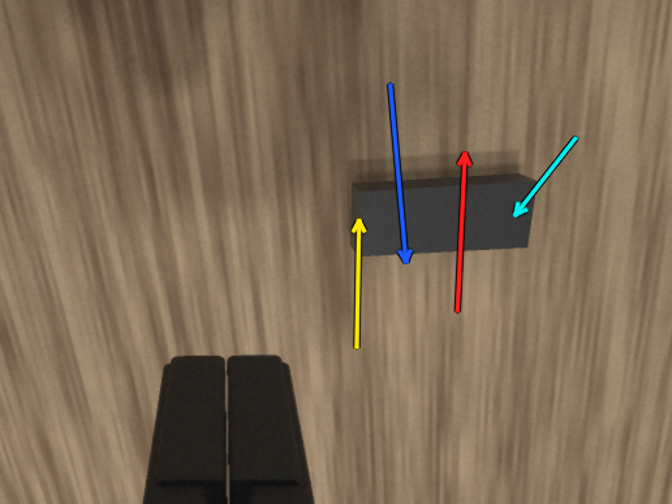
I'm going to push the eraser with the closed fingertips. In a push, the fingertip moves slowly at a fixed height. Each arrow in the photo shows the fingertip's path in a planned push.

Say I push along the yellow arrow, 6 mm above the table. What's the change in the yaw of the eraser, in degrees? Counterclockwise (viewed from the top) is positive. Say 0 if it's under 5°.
-39
